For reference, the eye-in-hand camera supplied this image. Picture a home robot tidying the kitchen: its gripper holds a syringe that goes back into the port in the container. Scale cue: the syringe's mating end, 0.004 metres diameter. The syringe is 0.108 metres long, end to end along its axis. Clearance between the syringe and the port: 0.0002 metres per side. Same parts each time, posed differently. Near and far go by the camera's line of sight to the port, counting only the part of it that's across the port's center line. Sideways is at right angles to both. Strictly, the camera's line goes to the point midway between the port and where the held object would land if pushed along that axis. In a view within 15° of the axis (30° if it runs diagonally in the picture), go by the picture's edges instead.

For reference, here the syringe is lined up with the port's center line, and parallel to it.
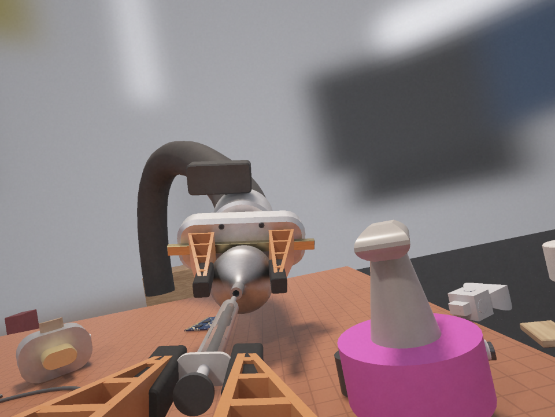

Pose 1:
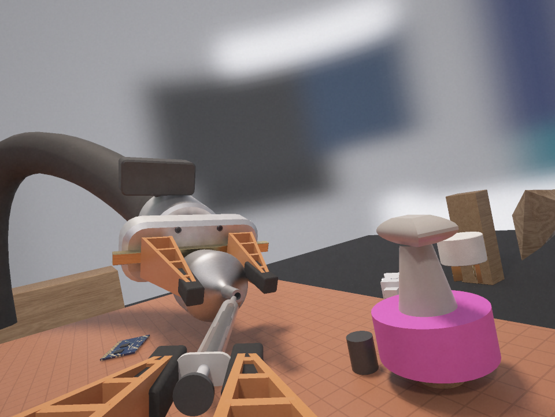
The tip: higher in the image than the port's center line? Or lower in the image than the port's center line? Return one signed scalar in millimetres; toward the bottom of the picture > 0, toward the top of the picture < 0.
2.2
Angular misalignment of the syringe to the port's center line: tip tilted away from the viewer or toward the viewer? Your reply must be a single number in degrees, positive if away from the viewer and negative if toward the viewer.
23

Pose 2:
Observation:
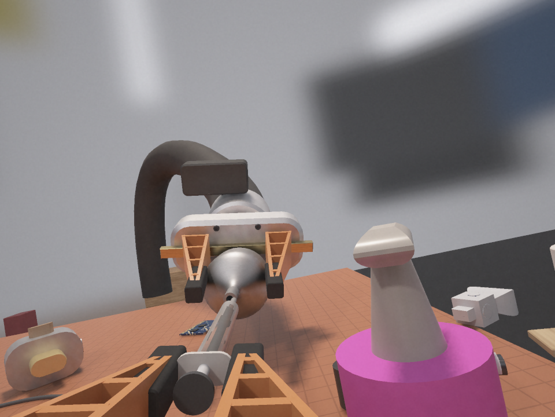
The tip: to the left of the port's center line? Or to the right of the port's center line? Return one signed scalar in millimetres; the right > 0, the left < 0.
2.8
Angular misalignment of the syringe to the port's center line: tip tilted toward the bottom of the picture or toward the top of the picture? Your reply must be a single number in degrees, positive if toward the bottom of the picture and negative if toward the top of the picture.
1

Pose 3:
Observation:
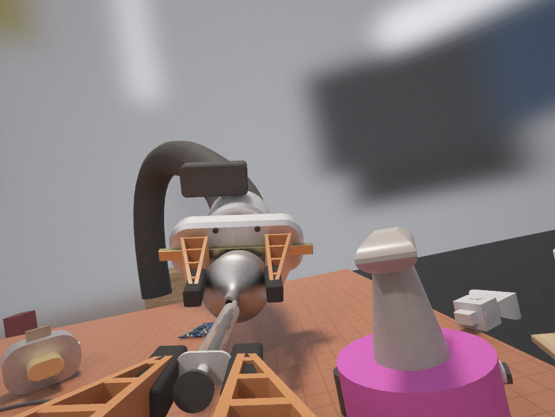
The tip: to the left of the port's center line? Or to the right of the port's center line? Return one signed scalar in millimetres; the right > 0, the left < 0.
3.4
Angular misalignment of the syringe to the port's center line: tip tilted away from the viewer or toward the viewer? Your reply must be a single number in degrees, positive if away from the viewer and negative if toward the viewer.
2

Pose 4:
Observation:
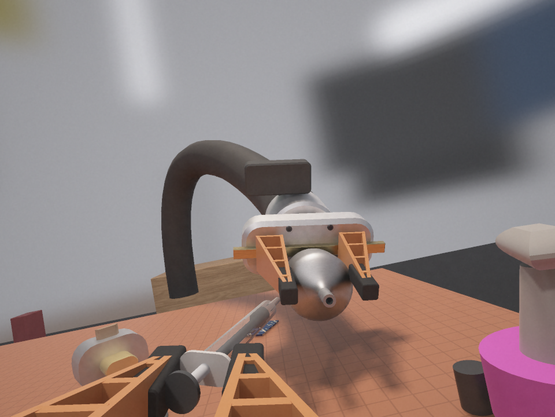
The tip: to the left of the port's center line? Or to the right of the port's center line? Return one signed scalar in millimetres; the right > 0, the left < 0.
-30.8

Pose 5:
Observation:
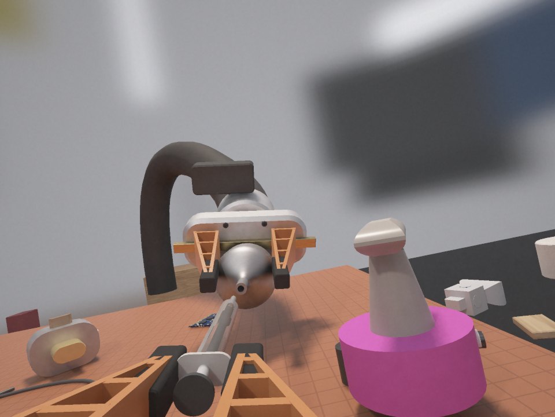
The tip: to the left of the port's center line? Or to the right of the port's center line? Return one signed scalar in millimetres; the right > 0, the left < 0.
-2.6
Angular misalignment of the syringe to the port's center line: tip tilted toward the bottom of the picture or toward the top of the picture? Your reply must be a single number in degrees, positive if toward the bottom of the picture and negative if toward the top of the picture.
0

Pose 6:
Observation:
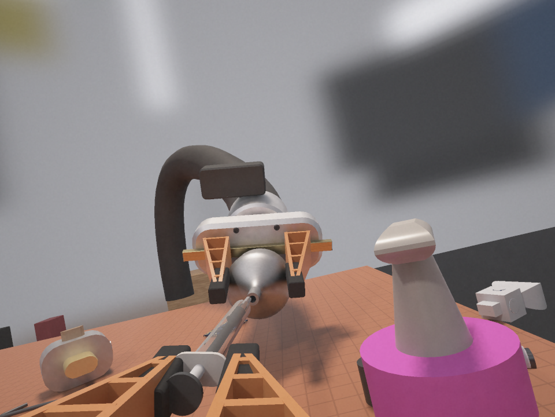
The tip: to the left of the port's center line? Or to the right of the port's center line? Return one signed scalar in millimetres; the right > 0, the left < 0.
-1.6
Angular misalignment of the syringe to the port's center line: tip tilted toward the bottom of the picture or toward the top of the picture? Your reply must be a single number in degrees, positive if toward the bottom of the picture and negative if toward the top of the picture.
0
